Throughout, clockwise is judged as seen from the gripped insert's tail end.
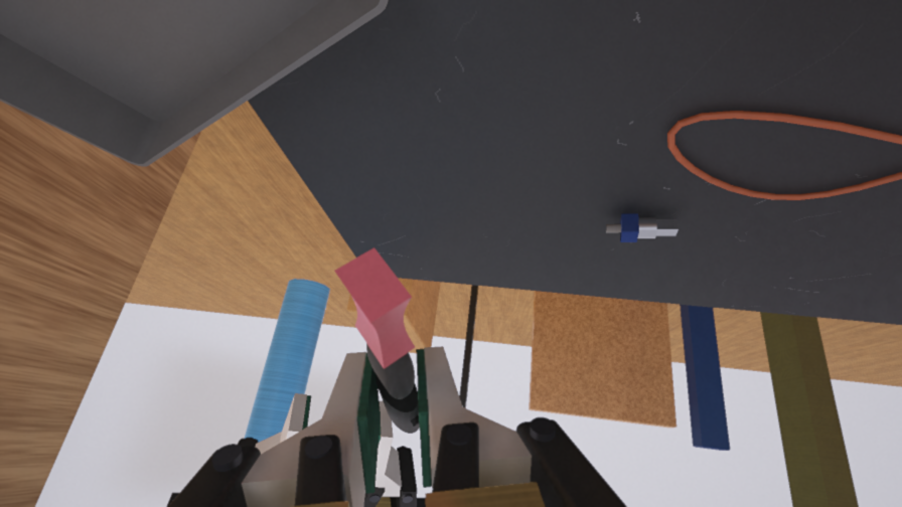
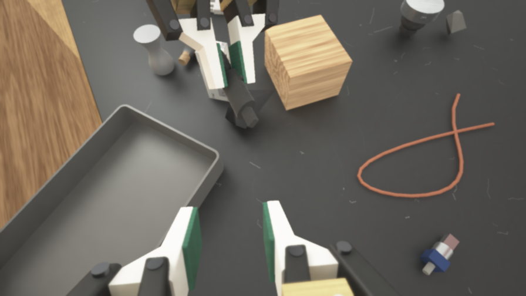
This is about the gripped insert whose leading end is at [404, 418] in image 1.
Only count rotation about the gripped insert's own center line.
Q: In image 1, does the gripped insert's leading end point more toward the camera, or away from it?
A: Away
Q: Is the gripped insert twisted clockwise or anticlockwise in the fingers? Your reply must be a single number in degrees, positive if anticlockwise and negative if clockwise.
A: 32
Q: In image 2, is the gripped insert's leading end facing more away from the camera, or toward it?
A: Toward
